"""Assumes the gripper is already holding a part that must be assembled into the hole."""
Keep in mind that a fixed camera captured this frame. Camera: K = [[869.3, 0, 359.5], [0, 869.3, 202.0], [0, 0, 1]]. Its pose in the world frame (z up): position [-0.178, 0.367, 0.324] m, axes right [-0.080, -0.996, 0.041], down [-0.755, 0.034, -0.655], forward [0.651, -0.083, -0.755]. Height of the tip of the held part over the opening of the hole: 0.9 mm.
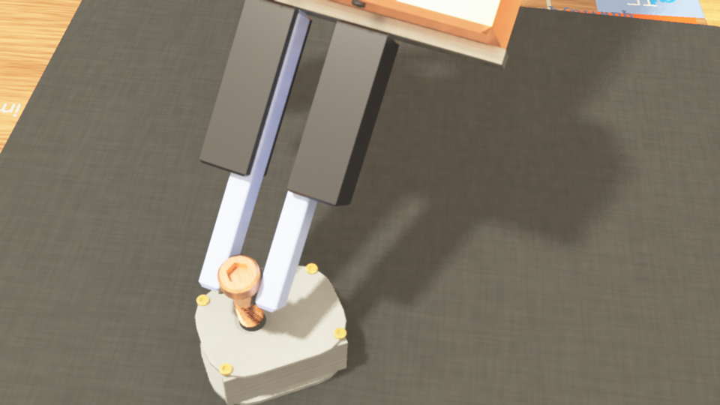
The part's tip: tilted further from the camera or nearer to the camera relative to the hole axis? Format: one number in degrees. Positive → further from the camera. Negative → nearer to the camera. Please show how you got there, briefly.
Tip at (251, 316)
30 mm back along its center line: (240, 281)
If it were straight, that would be at (247, 271)
The difference has a component of 9.3 px nearer to the camera
At about 2.19 px/mm, that's 9.3 / 2.19 = 4.2 mm
Its top leans asin(4.2 / 30) = 8° that way, so its tip points further from the camera
=> 8
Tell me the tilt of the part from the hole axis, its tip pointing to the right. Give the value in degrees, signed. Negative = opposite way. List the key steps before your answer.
Tip at (251, 316)
30 mm back along its center line: (240, 281)
If it were straight, that would be at (247, 271)
The difference has a component of 7.1 px to the left
At about 2.73 px/mm, that's 7.1 / 2.73 = 2.6 mm
Its top leans asin(2.6 / 30) = 5° that way, so its tip points to the right
=> 5
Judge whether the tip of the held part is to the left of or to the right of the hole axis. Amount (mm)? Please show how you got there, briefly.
Tip at (251, 316), hole at (252, 318)
Gap along the axis ≈ 0.9 mm
Pushed straight in, it lands at (251, 317)
Its miss has a component of 1.0 px to the left
Scale that way ≈ 2.54 px/mm
Offset = 1.0 / 2.54 = 0.4 mm
=> left, 0.4 mm
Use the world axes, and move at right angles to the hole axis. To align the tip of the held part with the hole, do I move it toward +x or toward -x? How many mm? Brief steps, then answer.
Move to the right ≈ 0.4 mm, along [0.08, -1.00, 0.00]
Move further from the camera ≈ -0.8 mm, along [1.00, 0.08, 0.00]
x: 0.4 × 0.08 + -0.8 × 1.0 = -0.8 mm
=> -x, 0.8 mm
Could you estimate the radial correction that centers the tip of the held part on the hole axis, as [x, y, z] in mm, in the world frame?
[-0.7, -0.5, 0.0]
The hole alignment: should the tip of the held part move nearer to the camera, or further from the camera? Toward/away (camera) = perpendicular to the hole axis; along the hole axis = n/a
nearer
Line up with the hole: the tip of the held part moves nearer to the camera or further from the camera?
nearer
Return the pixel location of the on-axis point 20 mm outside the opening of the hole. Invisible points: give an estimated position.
(249, 289)
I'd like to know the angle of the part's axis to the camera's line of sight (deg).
26 degrees
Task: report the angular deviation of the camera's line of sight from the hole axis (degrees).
34 degrees
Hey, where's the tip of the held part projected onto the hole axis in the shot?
(252, 317)
